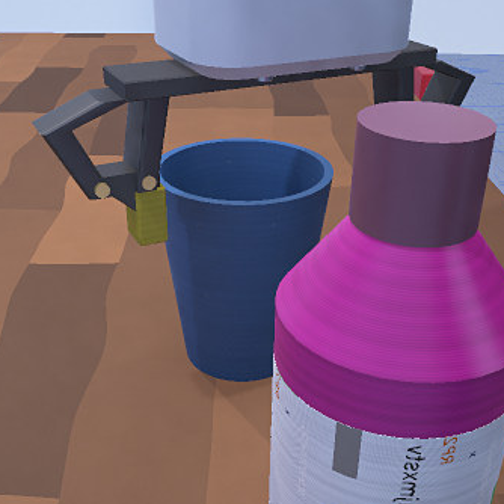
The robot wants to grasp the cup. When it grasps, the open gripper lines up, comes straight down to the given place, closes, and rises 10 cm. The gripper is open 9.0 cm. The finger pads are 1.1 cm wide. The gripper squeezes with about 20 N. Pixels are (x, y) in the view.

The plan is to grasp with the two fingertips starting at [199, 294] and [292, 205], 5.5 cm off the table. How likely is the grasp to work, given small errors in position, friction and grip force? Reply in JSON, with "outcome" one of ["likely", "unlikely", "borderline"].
{"outcome": "likely"}
